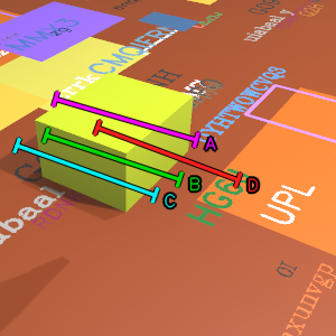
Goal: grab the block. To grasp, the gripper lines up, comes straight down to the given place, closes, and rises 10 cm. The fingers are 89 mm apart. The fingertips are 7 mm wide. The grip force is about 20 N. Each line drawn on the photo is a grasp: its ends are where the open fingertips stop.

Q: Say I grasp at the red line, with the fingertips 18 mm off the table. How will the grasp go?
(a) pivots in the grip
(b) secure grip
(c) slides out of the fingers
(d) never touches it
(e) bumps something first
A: e
